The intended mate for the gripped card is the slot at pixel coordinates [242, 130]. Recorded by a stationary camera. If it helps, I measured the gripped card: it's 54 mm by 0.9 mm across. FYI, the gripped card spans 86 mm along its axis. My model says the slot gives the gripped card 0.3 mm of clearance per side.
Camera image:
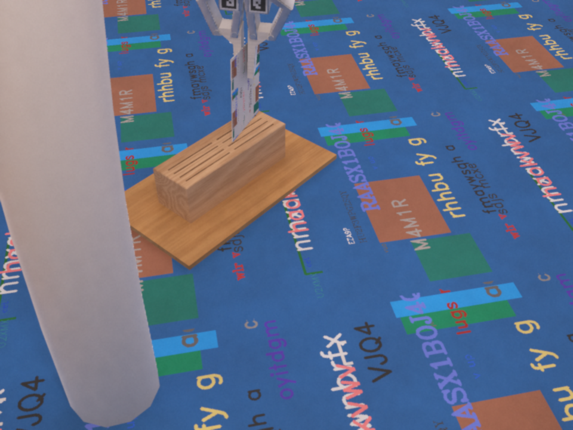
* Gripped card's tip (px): [245, 126]
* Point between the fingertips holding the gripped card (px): [245, 72]
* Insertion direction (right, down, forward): [0.00, 0.74, 0.67]
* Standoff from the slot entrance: 0.008 m
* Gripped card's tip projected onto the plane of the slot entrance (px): [246, 133]
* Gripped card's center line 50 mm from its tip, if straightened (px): [243, 79]
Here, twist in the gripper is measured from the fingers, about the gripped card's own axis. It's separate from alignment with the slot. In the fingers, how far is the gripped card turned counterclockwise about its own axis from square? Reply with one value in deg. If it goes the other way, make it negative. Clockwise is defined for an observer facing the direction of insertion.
-18
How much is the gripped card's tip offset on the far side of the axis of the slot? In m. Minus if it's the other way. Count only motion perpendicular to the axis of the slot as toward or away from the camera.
-0.006
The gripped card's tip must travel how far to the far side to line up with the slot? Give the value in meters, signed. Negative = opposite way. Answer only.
0.006
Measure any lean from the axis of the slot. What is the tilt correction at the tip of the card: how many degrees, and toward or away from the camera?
2° toward the camera
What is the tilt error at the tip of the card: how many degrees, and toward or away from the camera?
2° away from the camera
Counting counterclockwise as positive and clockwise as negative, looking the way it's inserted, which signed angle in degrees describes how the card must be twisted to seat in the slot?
-17°
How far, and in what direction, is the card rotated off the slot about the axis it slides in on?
17 degrees counterclockwise
